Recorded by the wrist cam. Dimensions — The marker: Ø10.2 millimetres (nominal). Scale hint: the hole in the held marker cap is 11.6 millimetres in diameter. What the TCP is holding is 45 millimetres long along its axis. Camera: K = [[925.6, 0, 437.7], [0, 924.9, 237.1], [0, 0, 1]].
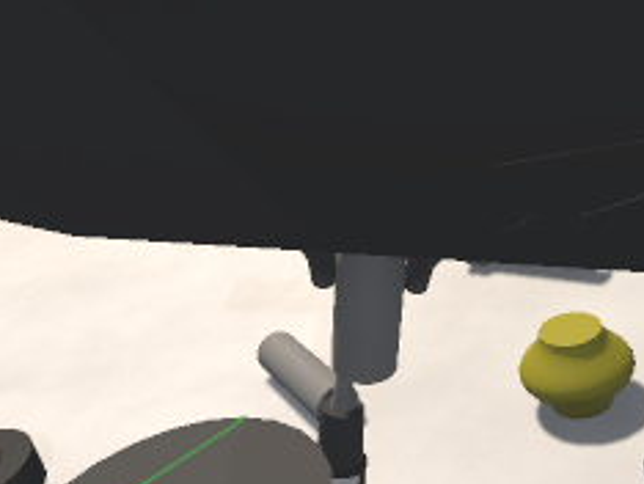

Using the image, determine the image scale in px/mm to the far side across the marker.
2.3

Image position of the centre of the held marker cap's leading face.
(364, 365)

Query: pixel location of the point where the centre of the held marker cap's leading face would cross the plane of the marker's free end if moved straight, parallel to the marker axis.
(363, 371)

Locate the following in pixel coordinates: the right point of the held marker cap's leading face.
(397, 366)

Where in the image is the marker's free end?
(344, 371)

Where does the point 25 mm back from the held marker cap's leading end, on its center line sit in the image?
(371, 261)

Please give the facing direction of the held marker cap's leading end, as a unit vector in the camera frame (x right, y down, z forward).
[-0.09, 0.87, 0.48]

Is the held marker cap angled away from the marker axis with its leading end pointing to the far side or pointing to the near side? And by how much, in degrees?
Far side, 9°

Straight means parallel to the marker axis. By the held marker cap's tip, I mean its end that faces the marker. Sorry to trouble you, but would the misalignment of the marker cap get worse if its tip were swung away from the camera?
Yes

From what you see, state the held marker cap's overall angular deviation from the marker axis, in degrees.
9°
